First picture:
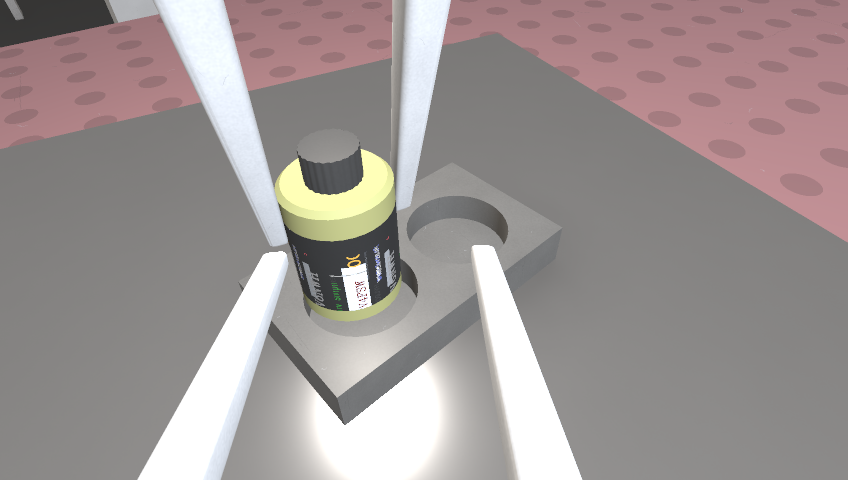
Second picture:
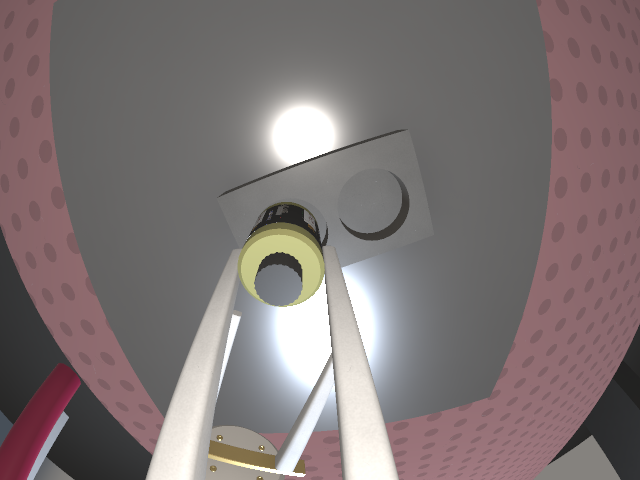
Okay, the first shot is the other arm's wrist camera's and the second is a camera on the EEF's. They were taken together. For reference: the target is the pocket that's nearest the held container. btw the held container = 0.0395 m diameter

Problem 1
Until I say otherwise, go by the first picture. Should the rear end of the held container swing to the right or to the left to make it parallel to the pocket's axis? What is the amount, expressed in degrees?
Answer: 0.0 degrees
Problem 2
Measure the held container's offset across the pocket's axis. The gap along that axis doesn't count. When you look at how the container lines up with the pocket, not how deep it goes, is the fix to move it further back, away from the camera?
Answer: No
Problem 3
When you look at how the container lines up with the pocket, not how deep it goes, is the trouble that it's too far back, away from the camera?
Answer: Yes
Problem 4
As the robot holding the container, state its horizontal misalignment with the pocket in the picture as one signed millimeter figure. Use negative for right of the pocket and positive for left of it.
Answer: +2.8 mm
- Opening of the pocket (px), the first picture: [361, 289]
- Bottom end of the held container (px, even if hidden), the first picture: [353, 285]
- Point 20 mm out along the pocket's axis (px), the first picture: [355, 254]
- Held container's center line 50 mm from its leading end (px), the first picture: [335, 186]
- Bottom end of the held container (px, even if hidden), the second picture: [286, 232]
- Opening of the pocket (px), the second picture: [291, 234]
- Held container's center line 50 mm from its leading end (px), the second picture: [281, 268]
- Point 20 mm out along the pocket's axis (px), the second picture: [289, 246]
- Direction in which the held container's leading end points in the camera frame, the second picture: [-0.02, -0.36, 0.93]
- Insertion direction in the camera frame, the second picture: [-0.02, -0.36, 0.93]
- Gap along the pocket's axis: 1.6 mm
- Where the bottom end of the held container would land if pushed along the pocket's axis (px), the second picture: [287, 231]
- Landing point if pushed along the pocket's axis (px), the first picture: [353, 287]
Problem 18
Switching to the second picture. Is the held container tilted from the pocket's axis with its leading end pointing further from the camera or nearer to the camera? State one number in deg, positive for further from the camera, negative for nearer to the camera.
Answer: 0.0
